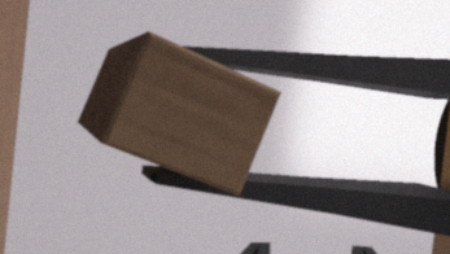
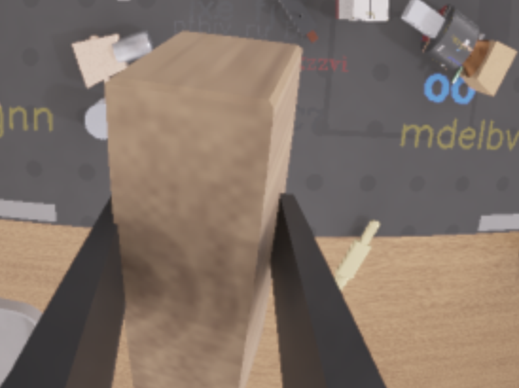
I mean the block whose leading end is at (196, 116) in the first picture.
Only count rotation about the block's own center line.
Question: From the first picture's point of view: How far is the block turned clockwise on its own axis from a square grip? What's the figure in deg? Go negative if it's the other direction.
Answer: 16

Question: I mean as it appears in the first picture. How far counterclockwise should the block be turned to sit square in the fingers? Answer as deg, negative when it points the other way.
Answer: 16

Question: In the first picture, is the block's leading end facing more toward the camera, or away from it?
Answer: toward
